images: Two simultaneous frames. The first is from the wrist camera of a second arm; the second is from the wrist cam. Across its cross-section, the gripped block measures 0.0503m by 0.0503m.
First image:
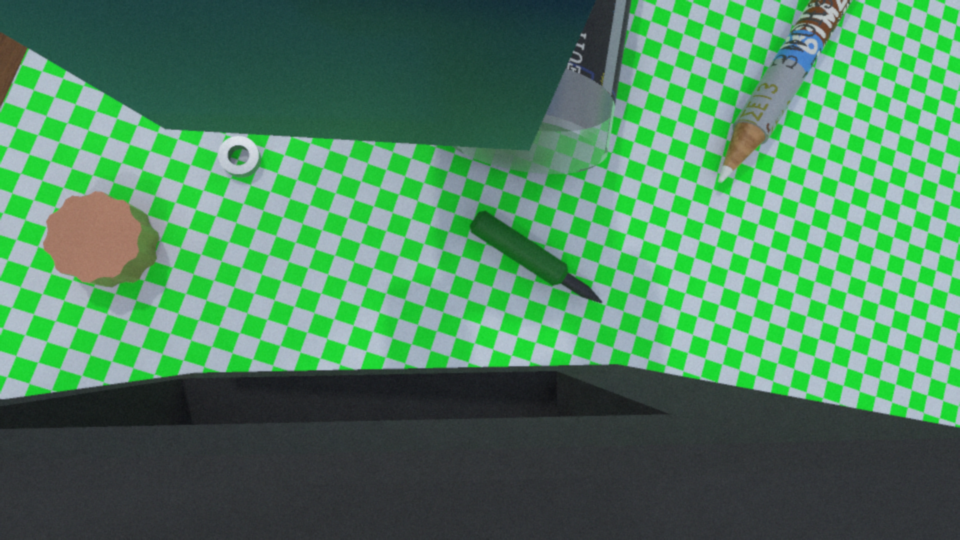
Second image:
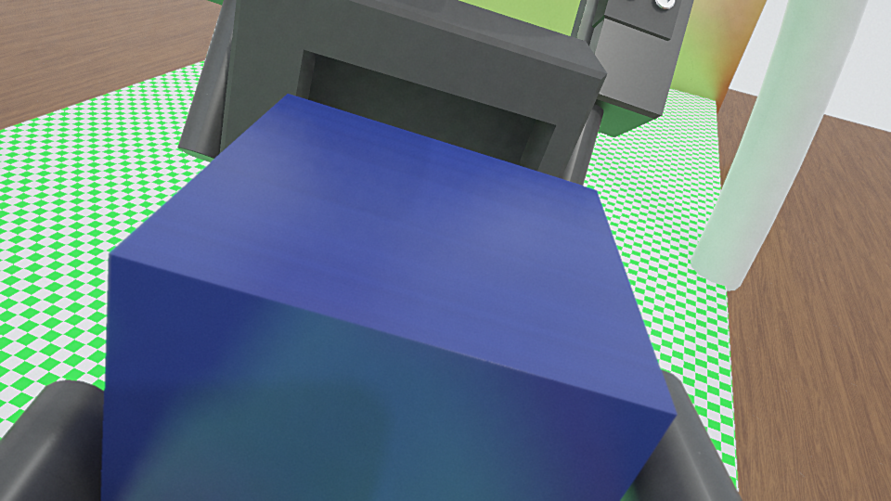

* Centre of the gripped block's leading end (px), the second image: [404, 273]

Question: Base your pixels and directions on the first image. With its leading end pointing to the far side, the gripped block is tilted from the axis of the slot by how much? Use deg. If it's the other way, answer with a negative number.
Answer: +3
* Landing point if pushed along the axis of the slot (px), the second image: [415, 191]

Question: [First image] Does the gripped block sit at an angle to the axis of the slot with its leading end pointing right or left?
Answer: Left

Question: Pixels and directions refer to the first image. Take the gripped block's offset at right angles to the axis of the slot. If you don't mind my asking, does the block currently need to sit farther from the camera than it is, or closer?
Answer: farther

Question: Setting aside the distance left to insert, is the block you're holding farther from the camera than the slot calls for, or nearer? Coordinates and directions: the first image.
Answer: Nearer
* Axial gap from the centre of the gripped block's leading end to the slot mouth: 31.3 mm
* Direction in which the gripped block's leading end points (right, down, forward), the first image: [-0.05, 1.00, -0.05]
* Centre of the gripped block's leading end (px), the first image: [306, 79]
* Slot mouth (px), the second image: [401, 199]
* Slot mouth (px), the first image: [335, 389]
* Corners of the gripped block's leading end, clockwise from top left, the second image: [287, 93], [596, 189], [494, 412], [244, 343]
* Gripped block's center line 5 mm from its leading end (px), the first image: [309, 30]
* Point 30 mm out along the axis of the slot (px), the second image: [387, 278]
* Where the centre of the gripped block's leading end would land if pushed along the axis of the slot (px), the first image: [304, 392]

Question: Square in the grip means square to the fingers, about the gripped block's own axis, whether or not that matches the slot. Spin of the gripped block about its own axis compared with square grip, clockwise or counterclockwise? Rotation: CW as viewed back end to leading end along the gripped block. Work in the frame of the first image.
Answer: Clockwise

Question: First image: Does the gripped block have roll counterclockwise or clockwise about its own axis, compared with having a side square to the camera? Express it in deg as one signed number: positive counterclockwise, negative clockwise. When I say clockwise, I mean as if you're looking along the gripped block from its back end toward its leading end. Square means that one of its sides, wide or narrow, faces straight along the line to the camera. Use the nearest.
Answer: -14
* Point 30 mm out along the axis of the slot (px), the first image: [335, 100]
